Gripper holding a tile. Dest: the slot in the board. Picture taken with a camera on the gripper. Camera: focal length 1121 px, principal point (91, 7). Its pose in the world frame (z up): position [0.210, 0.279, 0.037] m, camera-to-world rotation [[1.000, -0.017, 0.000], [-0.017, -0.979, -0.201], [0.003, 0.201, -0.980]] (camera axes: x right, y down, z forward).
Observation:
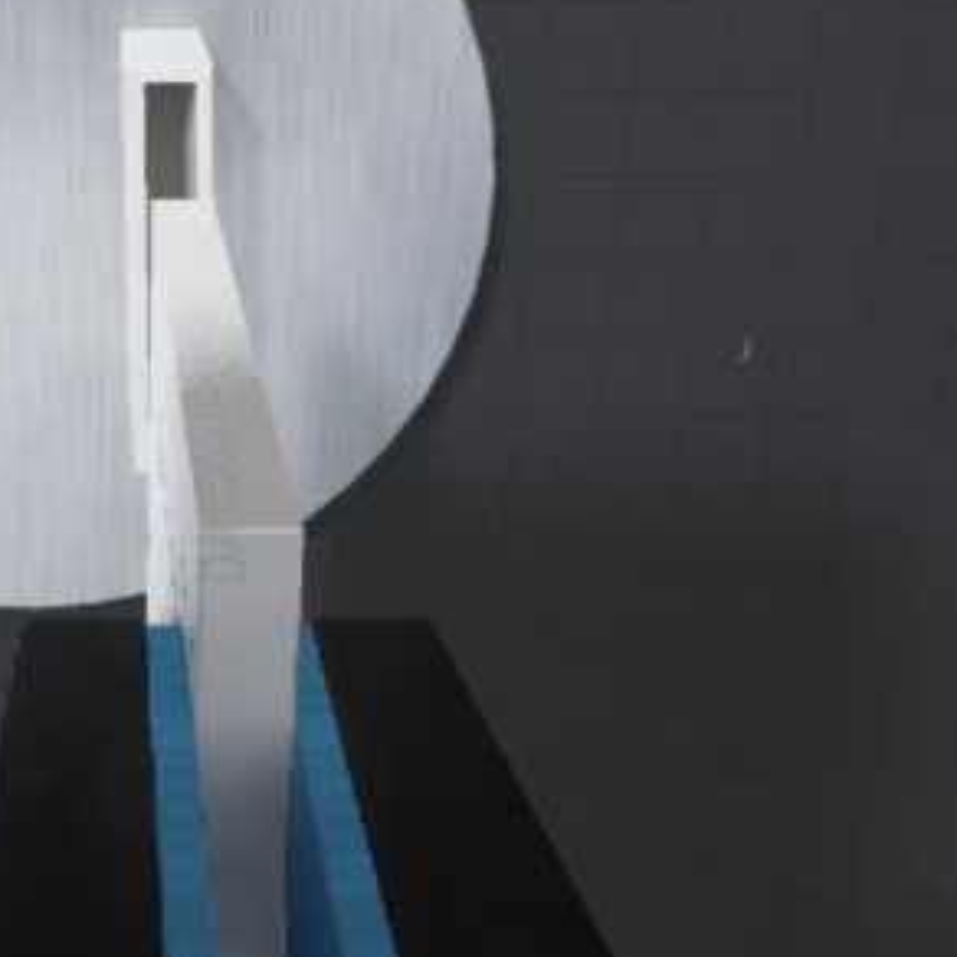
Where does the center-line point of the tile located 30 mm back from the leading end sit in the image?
(220, 771)
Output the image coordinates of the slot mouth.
(172, 278)
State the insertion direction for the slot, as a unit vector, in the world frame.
[0.00, 0.00, -1.00]
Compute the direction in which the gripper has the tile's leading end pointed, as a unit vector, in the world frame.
[0.00, 0.00, -1.00]
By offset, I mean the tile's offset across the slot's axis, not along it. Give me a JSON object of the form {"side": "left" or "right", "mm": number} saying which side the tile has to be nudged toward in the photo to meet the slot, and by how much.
{"side": "right", "mm": 2}
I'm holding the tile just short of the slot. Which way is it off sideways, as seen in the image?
Left.
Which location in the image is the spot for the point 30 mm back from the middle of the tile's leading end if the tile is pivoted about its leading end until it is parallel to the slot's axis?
(222, 769)
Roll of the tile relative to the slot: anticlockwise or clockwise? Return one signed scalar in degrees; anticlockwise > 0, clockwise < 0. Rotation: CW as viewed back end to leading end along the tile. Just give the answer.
-2
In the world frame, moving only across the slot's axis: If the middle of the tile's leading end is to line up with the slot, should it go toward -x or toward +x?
+x
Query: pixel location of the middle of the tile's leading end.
(177, 440)
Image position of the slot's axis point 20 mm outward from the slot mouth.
(190, 382)
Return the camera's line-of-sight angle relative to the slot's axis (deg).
25°
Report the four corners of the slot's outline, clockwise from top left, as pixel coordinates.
(143, 82), (196, 81), (200, 459), (150, 461)
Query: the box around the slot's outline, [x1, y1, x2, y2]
[143, 81, 200, 461]
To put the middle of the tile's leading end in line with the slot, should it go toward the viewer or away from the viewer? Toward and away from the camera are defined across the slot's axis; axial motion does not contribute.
toward
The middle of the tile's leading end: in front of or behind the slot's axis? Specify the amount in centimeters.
behind, 0.1 cm
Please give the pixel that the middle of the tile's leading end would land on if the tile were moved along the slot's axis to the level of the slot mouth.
(157, 291)
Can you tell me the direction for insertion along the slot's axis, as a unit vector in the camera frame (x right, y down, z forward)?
[0.00, -0.20, 0.98]
